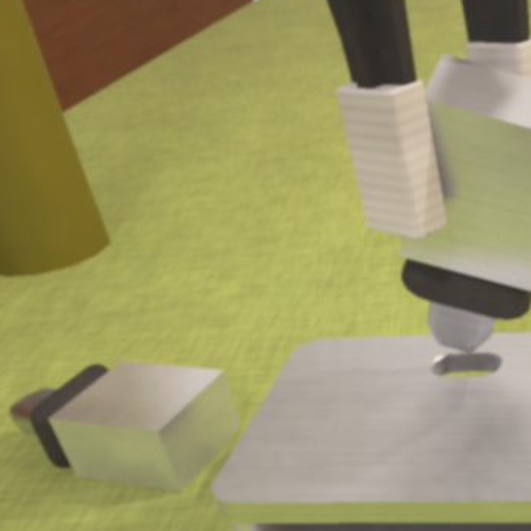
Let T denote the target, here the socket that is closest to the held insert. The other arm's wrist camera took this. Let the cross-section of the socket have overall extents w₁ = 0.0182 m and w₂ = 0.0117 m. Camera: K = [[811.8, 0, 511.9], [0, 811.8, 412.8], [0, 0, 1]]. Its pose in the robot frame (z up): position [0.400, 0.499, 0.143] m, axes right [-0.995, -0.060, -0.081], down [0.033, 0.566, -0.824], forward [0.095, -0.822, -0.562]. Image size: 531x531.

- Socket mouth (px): (466,364)
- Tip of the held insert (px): (456,340)
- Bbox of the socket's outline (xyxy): [432, 352, 500, 376]
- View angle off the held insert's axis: 48°
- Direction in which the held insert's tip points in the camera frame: [-0.21, 0.67, 0.71]
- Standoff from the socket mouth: 8.1 mm
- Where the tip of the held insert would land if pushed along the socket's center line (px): (459,366)
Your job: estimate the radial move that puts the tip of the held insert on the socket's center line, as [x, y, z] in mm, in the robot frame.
[-1.6, -1.2, 0.0]
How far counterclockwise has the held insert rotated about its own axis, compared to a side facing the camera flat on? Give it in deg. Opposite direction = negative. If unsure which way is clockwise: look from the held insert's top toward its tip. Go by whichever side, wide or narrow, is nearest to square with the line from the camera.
-2
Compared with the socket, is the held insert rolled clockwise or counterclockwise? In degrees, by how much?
Clockwise, 2°
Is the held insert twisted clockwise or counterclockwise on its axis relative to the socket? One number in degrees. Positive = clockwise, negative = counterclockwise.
2
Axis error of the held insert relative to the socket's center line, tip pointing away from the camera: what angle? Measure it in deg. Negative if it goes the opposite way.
15
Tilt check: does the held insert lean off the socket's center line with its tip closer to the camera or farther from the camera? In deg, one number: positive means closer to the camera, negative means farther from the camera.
-15
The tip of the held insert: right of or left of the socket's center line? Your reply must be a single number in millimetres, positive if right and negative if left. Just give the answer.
-1.8
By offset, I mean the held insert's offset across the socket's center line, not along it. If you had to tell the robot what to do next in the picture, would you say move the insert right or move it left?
I'd say move it right.
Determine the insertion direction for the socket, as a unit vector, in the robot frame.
[0.00, 0.00, -1.00]
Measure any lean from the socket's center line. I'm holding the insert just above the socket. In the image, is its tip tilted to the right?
No
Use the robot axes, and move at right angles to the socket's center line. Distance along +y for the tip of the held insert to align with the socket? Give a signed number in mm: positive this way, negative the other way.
-1.2
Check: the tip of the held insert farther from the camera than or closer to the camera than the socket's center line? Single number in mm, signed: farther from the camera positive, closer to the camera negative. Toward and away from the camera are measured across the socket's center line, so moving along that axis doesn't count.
-0.9
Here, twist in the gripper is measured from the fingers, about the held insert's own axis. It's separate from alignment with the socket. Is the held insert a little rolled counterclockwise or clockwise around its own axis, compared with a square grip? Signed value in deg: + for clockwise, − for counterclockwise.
-31
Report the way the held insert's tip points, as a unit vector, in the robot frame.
[0.30, -0.20, -0.93]
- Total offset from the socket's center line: 2.0 mm
